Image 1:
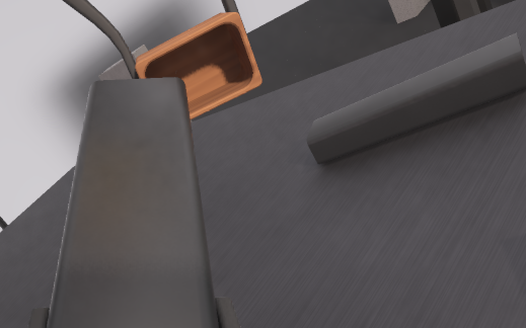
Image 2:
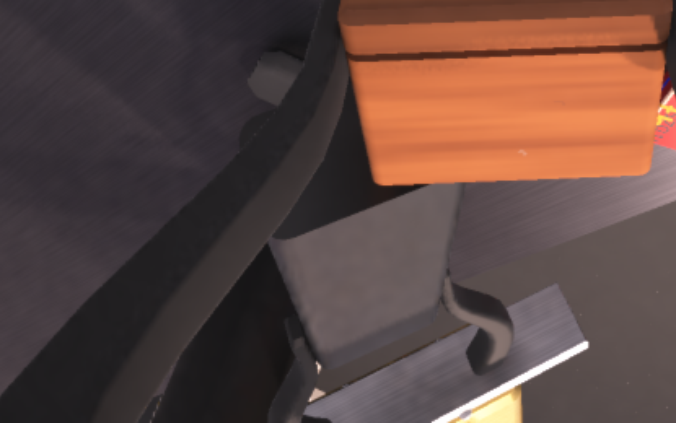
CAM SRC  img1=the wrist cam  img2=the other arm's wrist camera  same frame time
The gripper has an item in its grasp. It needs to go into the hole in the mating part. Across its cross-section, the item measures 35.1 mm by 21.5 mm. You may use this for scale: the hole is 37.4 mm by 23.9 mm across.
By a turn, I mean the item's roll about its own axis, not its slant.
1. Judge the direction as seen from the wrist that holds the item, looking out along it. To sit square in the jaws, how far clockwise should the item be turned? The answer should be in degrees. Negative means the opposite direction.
1

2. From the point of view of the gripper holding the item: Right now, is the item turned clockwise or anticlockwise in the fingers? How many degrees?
1° anticlockwise

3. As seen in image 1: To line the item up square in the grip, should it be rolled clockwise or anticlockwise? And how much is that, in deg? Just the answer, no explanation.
1° clockwise
